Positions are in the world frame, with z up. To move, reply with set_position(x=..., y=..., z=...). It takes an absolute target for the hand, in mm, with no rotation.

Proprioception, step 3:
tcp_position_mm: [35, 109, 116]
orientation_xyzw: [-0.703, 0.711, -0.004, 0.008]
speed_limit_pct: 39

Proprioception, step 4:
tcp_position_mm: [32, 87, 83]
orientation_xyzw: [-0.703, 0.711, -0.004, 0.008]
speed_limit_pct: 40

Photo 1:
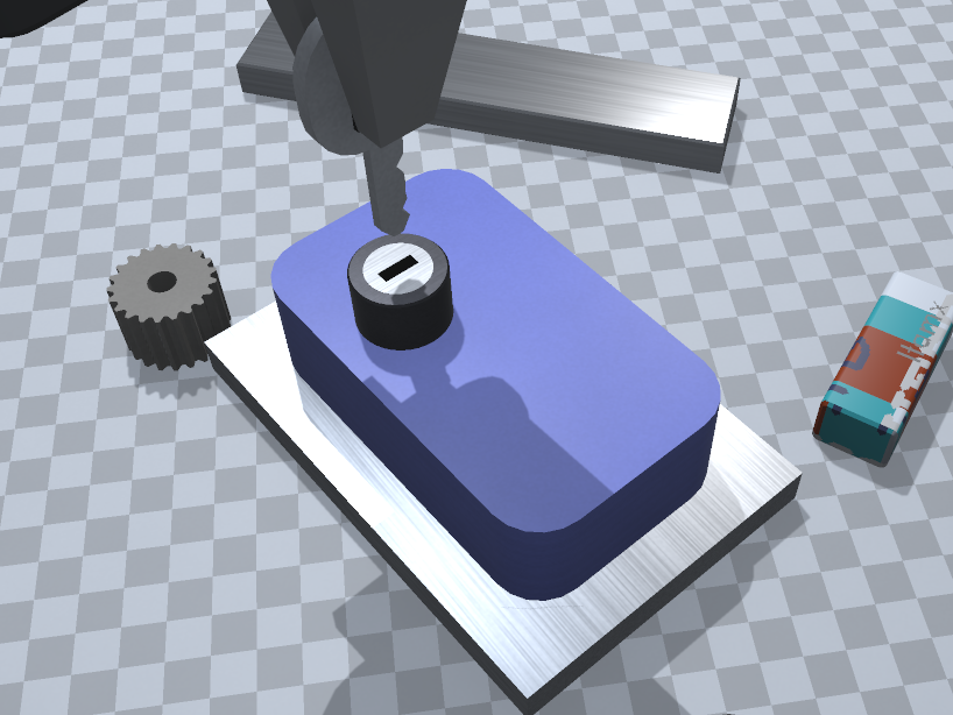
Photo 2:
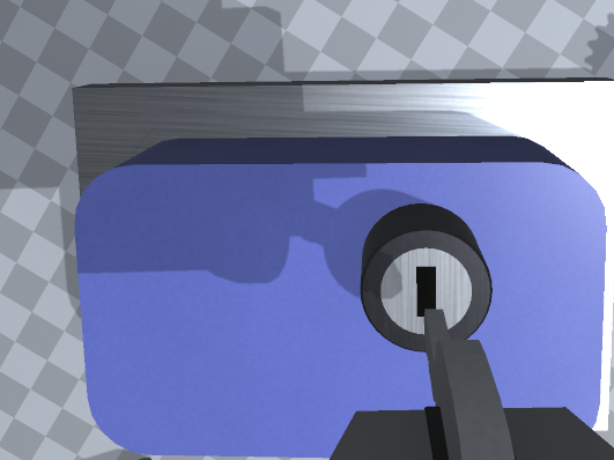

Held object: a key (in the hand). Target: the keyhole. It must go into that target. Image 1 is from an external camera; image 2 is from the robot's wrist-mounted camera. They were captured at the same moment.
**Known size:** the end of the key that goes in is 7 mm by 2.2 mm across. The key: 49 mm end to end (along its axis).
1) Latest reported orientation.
[-0.703, 0.711, -0.004, 0.008]
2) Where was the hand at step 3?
[35, 109, 116]
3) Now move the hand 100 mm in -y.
set_position(x=32, y=-13, z=83)
